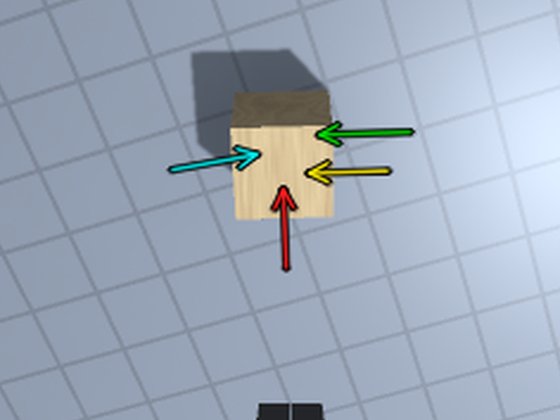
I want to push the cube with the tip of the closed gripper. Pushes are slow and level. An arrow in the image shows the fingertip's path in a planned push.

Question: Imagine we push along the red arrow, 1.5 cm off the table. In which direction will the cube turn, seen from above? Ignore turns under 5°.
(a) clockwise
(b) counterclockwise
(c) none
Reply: c
